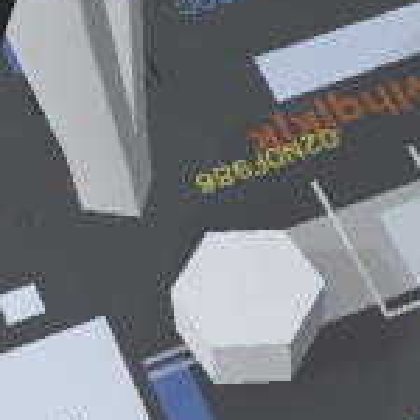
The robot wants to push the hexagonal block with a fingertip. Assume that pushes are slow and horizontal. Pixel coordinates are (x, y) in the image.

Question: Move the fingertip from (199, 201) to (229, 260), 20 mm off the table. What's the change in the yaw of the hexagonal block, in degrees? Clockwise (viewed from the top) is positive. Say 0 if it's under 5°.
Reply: 0
